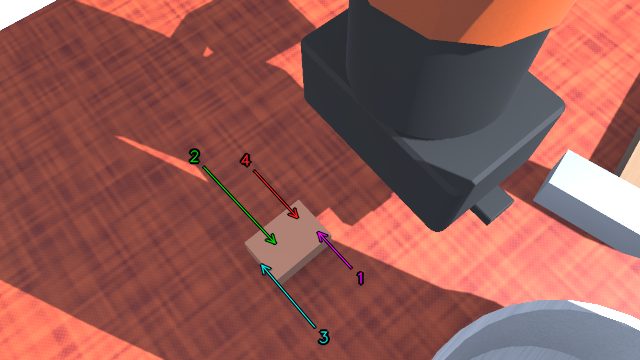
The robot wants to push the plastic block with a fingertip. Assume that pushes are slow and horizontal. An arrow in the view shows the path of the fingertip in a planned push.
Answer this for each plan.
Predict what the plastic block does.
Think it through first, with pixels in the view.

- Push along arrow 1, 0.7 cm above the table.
Center of mass: (288, 242)
Path: (351, 267) to (318, 232)
Looking along the push, its line passes 1.3 cm right of the center of mass.
Pushing on the right turns it counterclockwise.
Answer: It slides, and turns counterclockwise by about 35° (seen from above).
